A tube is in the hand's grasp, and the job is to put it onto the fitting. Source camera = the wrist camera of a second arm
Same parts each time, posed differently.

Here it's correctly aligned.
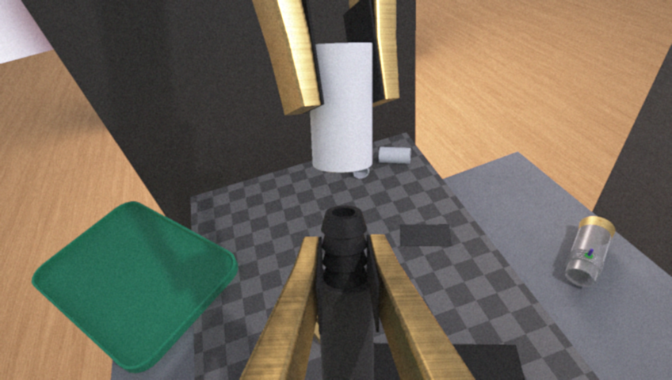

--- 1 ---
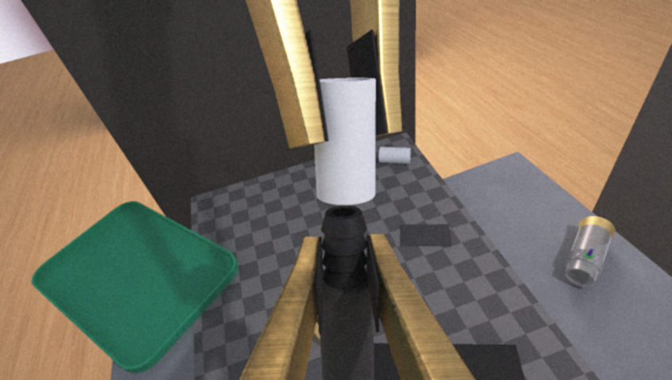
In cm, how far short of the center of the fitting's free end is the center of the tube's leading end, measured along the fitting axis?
0.72 cm

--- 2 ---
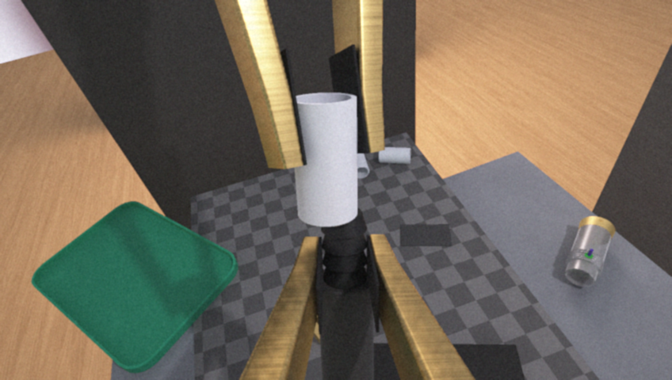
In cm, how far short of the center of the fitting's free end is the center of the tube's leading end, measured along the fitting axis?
0.25 cm
